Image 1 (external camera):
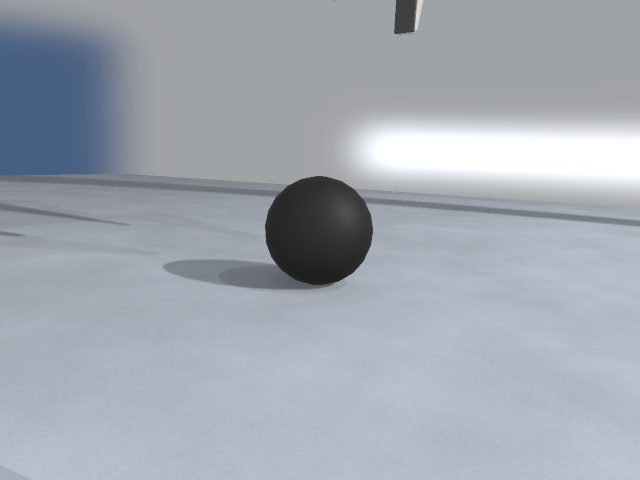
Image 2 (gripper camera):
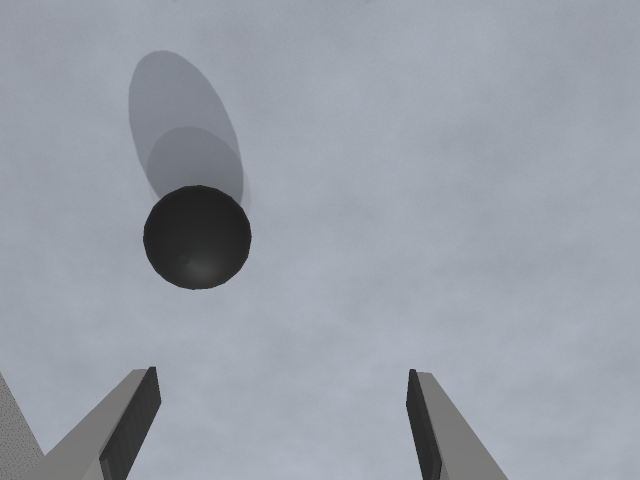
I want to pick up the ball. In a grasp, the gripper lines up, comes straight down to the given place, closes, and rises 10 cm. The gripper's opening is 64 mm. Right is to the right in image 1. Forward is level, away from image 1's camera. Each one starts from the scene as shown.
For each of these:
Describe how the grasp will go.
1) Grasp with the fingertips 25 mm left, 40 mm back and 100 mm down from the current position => It's held firmly, and lifts cleanly.
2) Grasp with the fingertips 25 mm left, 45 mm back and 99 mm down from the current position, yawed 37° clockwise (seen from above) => It's held firmly, and lifts cleanly.
